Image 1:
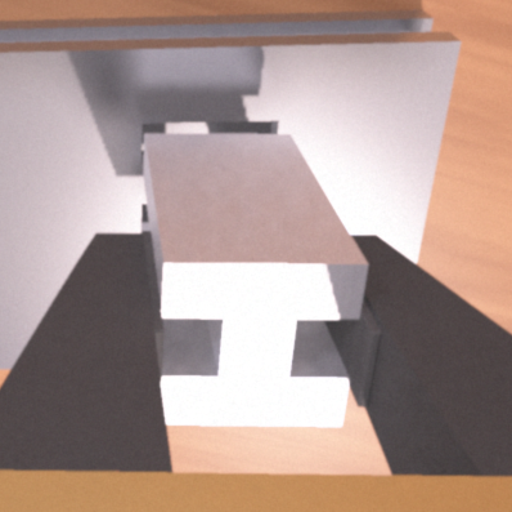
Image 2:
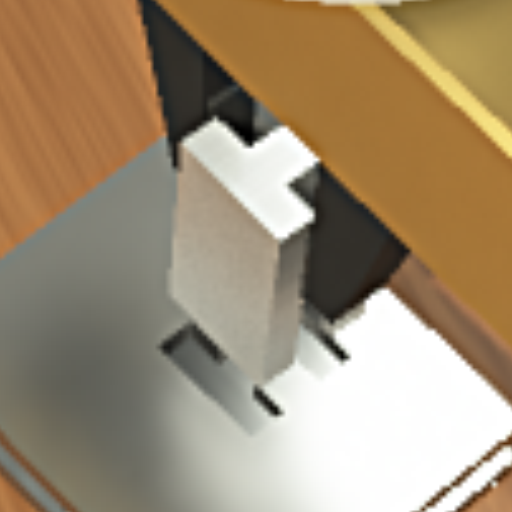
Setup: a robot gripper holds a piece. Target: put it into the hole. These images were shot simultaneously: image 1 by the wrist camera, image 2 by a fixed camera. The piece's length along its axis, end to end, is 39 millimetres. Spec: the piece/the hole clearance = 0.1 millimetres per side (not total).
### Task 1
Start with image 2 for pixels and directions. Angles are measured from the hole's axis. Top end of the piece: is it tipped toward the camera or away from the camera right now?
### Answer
away

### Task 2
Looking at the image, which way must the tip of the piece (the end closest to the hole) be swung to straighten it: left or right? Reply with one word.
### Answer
right

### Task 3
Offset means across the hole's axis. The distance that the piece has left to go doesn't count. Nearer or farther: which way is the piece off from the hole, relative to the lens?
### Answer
Farther

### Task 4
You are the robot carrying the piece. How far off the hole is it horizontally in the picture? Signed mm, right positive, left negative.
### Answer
+1.5 mm

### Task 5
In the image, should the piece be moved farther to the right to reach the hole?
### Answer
No

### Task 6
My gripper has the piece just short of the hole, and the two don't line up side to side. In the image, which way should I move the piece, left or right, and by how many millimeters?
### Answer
Left, 1.5 mm
